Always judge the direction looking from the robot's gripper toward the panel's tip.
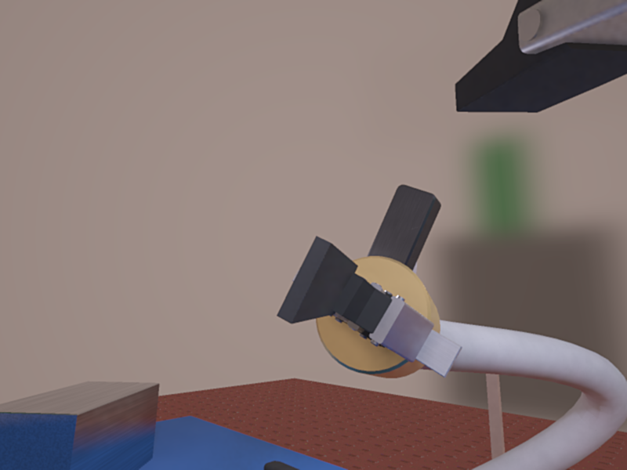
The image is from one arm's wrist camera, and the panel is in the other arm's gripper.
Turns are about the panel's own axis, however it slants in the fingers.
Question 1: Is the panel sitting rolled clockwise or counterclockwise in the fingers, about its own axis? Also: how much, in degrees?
Clockwise, 3 degrees
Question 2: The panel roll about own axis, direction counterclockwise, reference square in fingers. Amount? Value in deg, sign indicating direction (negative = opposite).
-3
